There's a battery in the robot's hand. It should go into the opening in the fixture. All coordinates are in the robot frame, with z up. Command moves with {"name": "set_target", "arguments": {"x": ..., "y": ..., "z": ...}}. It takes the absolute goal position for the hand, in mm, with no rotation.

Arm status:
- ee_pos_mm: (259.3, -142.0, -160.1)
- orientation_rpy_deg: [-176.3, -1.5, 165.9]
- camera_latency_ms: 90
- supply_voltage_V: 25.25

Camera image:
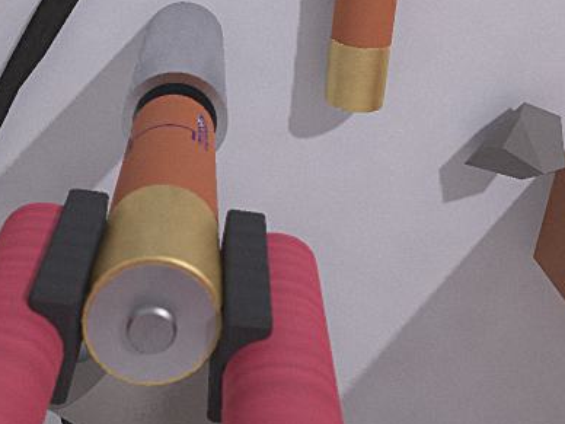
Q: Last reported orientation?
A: [-176.3, -1.5, 165.9]

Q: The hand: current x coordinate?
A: 259.3

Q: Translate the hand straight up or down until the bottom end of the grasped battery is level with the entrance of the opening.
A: {"name": "set_target", "arguments": {"x": 259.3, "y": -142.0, "z": -164.5}}
